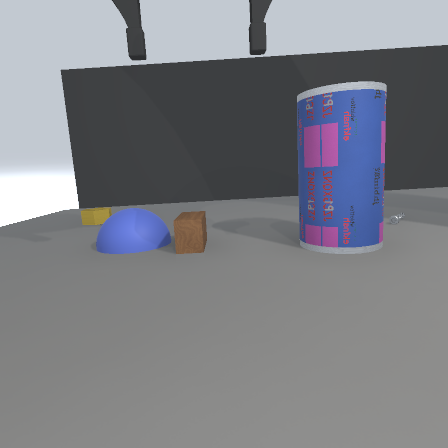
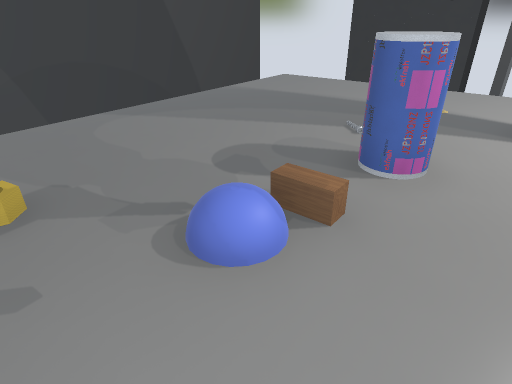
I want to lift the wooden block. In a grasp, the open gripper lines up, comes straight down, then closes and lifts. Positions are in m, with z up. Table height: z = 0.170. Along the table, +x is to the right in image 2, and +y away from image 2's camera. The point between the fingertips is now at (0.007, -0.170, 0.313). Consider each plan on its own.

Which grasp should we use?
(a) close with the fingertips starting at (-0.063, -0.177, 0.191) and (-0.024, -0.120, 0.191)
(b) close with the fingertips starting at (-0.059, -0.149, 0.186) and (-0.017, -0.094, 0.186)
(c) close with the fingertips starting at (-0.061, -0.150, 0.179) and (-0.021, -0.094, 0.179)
(a)

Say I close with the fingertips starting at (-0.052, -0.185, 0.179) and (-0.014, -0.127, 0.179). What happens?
It's held firmly, and lifts cleanly.

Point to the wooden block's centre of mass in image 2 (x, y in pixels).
(307, 192)

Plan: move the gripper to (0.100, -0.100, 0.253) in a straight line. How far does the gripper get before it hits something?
All the way

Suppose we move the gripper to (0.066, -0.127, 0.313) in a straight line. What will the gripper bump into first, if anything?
Nothing

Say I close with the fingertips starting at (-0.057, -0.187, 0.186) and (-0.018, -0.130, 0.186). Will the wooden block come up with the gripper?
Yes.
